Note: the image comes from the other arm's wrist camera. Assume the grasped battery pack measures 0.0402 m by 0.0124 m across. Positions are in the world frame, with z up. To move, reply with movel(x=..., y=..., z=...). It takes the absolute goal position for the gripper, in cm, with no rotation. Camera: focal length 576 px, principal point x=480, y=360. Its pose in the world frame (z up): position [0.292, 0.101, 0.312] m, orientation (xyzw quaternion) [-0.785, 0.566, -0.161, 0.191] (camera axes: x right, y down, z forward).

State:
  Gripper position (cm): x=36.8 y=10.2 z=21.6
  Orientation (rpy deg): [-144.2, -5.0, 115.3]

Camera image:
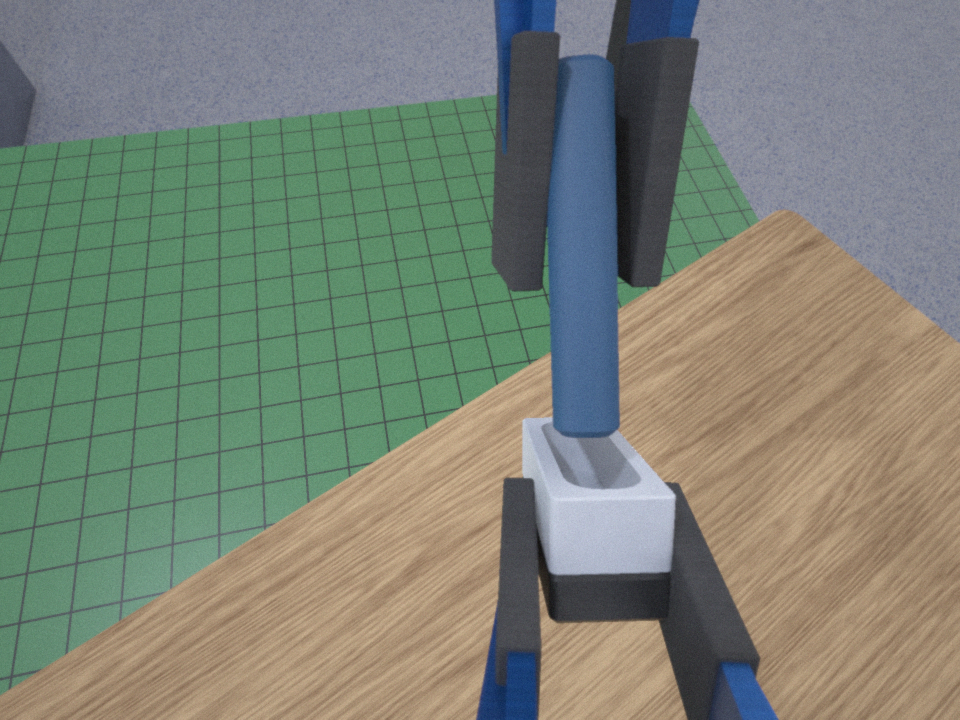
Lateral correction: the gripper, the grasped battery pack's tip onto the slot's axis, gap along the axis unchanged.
movel(x=36.6, y=10.1, z=21.8)
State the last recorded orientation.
[-144.2, -5.0, 115.3]
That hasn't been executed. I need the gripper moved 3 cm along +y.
movel(x=36.8, y=13.2, z=21.6)
